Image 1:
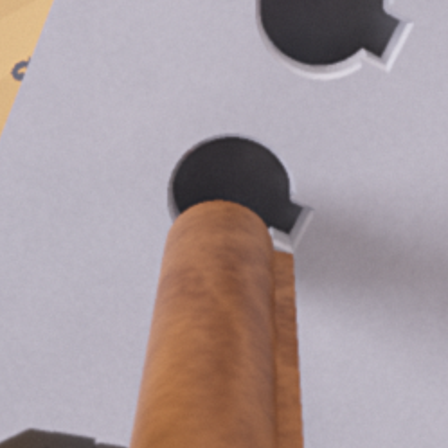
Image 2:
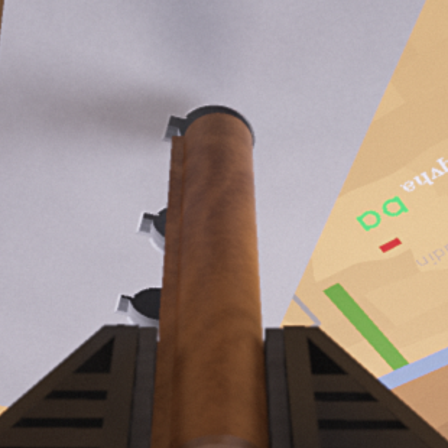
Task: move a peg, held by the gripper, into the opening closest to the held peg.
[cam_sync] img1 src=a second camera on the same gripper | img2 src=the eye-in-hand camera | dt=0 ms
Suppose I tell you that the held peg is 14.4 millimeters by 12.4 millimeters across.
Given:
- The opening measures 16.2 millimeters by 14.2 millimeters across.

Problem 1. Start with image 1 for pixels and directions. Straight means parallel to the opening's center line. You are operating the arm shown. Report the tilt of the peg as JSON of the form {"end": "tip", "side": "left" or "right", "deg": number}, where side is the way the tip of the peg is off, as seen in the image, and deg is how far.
{"end": "tip", "side": "right", "deg": 2}

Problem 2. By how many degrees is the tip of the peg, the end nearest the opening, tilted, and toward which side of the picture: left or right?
2° to the right

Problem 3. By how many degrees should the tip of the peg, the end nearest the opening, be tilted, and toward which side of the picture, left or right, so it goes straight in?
2° to the left

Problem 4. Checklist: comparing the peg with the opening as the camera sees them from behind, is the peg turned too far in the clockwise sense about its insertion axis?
No

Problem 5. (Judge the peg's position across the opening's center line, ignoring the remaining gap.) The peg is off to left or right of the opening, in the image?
Left

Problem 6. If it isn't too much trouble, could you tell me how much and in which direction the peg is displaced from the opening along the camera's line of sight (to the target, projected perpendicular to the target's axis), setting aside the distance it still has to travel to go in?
3.8 mm away from the camera

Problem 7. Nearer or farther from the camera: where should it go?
nearer

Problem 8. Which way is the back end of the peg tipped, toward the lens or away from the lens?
Away from the lens
